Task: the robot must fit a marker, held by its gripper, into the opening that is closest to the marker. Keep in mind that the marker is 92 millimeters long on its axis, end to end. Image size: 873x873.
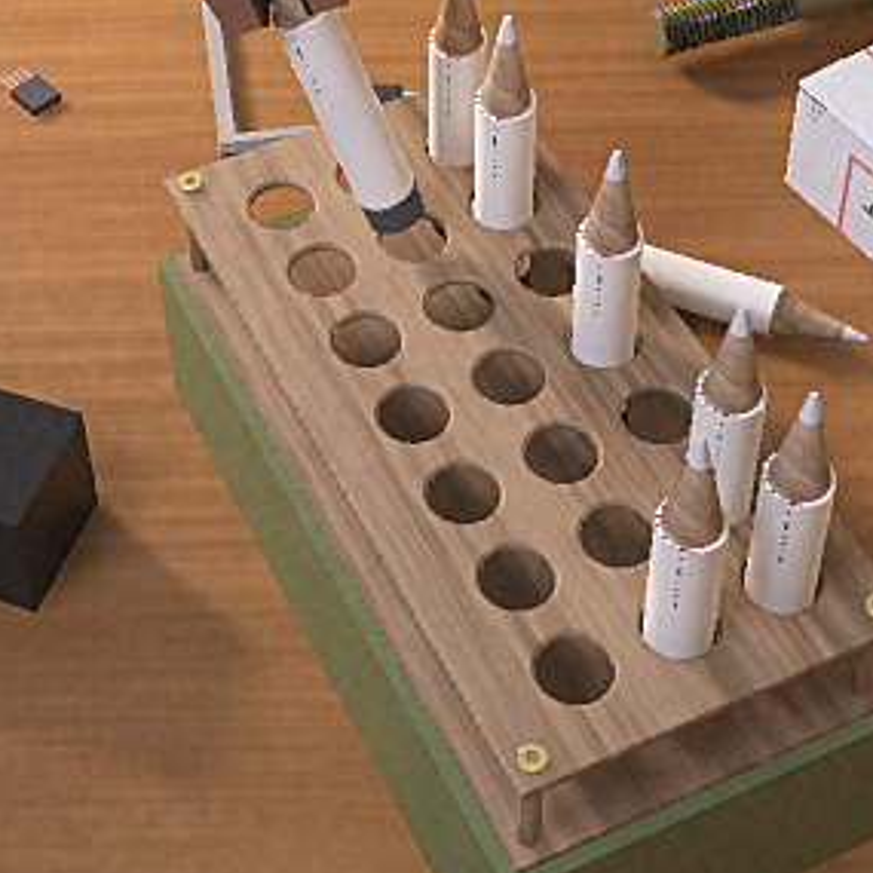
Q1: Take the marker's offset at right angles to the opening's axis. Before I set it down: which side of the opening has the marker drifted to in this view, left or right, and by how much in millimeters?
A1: Left, 4 millimeters

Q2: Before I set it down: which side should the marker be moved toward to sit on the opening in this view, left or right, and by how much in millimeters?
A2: Right, 4 millimeters

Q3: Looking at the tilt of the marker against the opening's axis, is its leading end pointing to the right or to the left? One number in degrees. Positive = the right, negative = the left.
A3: 19

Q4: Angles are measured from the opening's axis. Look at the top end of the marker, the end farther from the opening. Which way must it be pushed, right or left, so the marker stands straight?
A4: Right

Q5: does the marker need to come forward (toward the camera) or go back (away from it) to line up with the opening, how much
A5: back, 2 mm

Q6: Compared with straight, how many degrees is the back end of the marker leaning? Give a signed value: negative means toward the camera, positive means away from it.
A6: +6°

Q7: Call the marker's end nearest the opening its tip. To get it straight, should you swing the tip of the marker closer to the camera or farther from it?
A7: farther
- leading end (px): [398, 215]
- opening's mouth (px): [414, 235]
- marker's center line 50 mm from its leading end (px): [325, 61]
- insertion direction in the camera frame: [0.06, 0.72, 0.69]
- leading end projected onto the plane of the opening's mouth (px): [398, 241]
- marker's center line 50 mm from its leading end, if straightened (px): [394, 64]
